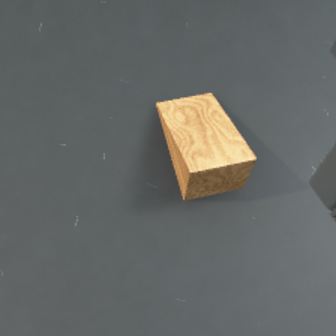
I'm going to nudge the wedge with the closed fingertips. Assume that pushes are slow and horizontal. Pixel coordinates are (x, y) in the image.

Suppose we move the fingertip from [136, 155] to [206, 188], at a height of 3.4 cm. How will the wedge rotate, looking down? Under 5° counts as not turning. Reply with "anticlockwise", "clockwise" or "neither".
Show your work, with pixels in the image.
In the image, it goes mostly right.
The center of mass is at [205, 149]. Projected to the push's height, it's at [208, 136].
The push's line passes below the center of mass.
Pushing right, below the center of mass, turns it counterclockwise.
Answer: anticlockwise
